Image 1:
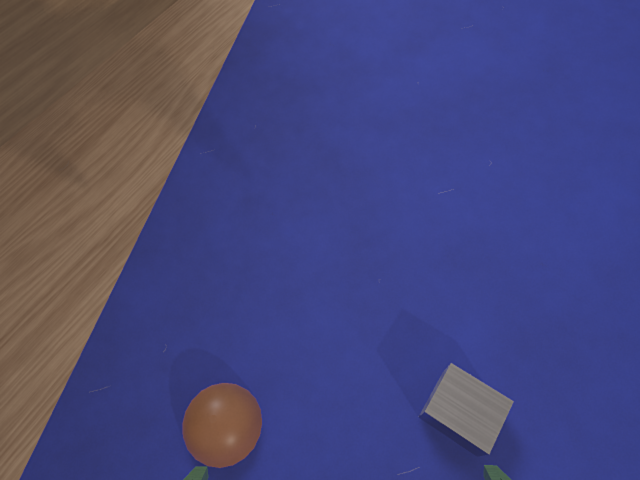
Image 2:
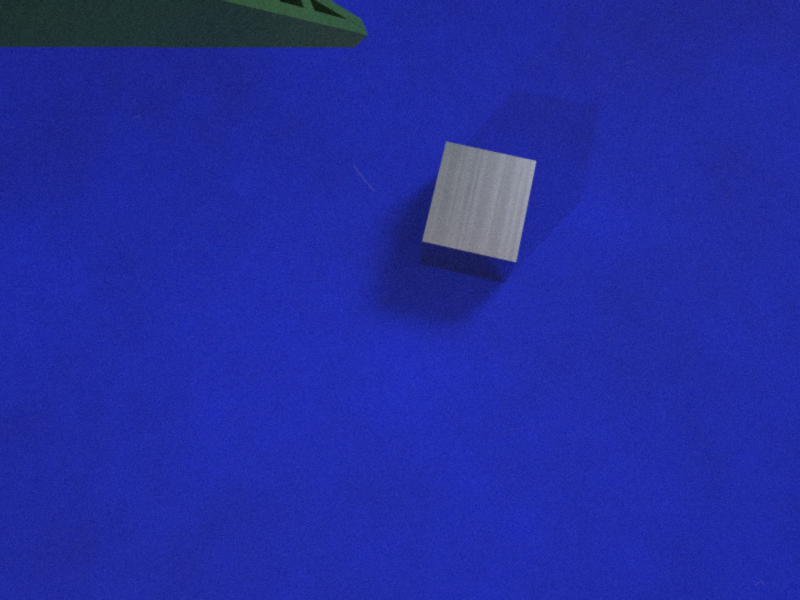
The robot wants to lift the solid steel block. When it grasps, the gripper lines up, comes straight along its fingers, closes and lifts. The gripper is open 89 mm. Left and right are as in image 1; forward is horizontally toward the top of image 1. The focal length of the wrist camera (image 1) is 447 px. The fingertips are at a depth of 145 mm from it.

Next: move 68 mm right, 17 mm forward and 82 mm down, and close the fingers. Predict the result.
It slips out as the fingers close.

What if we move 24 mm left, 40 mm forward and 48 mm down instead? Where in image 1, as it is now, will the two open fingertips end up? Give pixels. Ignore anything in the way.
(194, 377) and (385, 374)

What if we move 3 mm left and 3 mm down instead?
(201, 471) and (472, 470)
